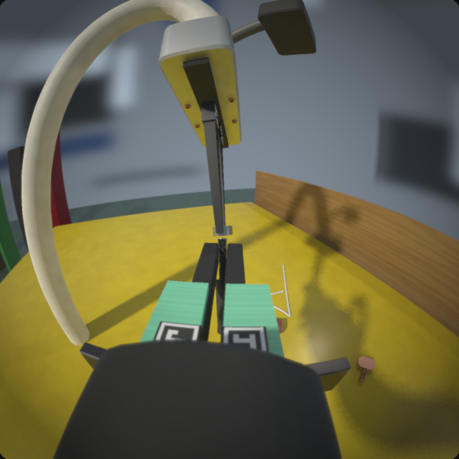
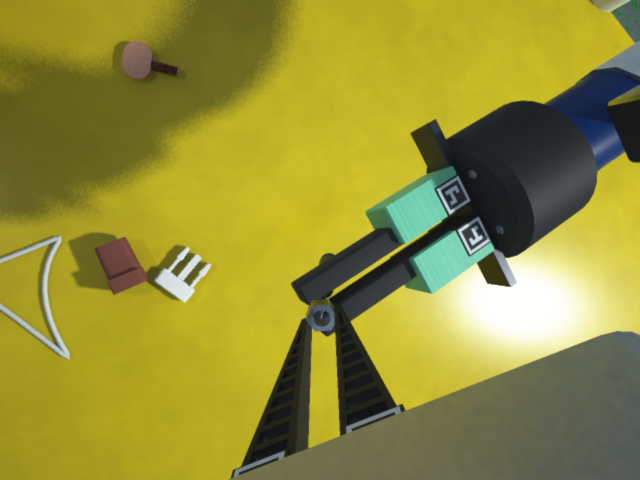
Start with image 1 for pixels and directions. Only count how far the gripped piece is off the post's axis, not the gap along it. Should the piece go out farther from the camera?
Yes
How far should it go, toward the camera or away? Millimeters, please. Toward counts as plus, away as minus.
-5.3 mm
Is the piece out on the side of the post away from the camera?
No
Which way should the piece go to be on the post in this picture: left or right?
left
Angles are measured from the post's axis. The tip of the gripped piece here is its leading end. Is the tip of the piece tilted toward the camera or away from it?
away
